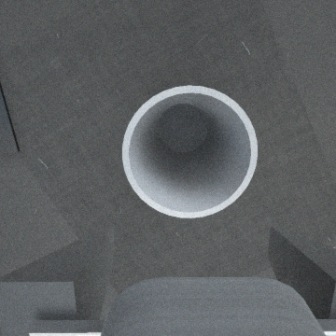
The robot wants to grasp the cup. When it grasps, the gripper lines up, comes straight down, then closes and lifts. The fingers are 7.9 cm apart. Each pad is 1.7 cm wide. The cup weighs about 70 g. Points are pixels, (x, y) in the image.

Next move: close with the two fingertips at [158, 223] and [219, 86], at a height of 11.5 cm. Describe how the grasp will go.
The fingers miss it, and close on air.
